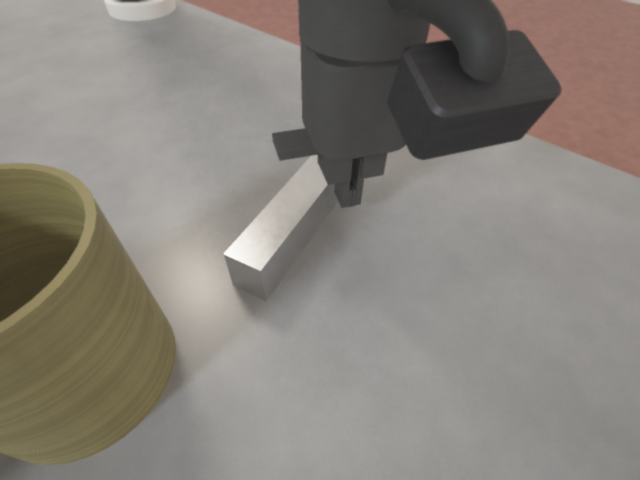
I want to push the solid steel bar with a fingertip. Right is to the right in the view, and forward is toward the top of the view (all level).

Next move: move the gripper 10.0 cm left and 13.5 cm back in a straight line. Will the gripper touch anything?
Yes
